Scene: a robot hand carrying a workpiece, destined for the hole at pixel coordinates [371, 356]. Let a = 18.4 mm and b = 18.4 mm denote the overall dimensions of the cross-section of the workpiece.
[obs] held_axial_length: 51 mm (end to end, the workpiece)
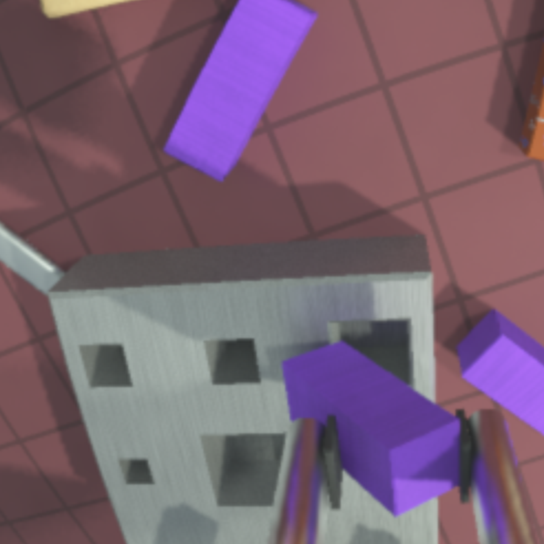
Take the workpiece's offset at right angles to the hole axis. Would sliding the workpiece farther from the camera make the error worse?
Yes

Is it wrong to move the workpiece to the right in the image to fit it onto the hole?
No

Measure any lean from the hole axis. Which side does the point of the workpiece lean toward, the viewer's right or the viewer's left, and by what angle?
The viewer's left, 33°

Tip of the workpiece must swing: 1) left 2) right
2

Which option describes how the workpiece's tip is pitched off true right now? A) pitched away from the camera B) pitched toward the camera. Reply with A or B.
A

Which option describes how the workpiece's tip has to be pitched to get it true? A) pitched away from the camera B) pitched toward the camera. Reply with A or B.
B
